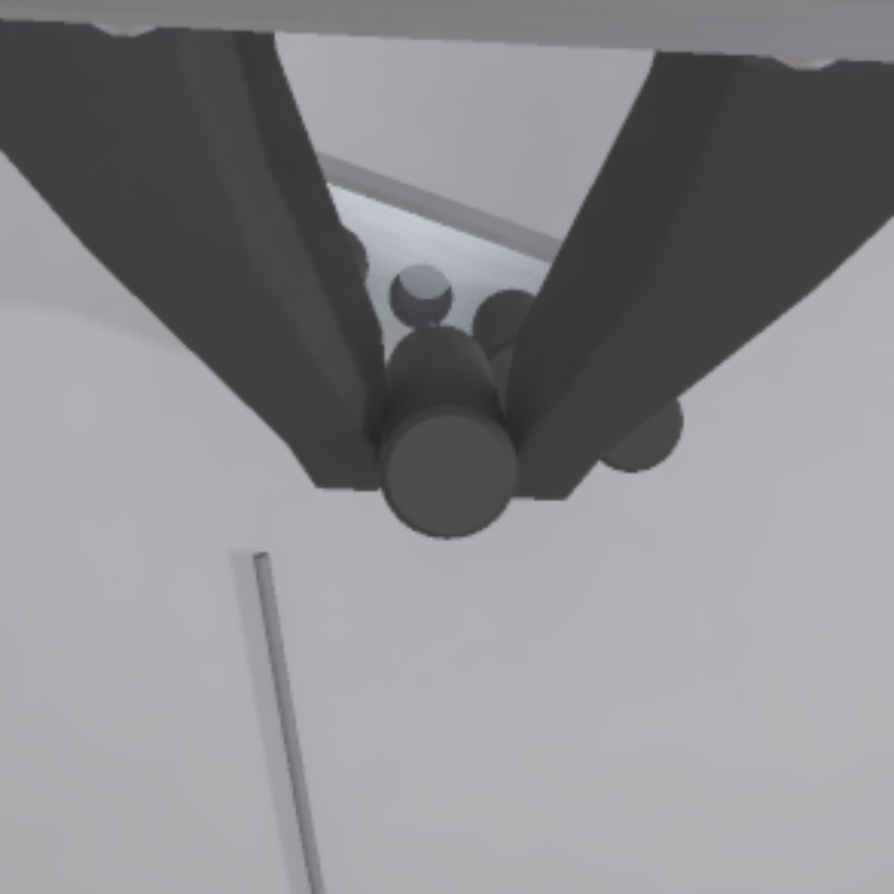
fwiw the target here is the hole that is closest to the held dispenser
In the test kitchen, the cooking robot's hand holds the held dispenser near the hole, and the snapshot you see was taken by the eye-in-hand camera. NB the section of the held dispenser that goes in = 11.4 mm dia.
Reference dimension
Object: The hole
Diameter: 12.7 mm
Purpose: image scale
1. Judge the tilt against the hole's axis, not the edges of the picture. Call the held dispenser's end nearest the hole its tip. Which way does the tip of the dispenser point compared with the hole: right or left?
Left
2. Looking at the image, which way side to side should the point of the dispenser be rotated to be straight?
Right
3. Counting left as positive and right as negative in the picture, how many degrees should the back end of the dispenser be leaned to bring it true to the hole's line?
2°
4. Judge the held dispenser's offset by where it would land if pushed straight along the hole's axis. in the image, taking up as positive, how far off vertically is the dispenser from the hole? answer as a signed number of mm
-2.9 mm
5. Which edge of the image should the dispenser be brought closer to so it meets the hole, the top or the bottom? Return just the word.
top
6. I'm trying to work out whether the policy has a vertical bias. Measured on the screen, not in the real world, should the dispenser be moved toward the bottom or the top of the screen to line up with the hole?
Top
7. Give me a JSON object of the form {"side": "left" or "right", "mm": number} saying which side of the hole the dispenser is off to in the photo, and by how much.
{"side": "right", "mm": 2.7}
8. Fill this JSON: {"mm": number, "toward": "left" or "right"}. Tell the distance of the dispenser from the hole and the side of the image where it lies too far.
{"mm": 2.7, "toward": "right"}
